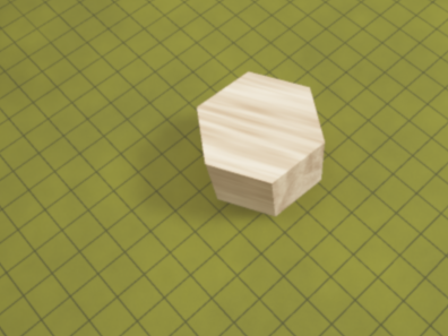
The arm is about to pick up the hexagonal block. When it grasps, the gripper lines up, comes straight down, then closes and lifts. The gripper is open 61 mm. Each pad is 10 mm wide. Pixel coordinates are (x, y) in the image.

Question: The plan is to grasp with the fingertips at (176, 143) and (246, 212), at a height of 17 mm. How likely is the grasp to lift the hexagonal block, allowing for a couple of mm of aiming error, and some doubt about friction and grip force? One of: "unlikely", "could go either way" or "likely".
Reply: unlikely
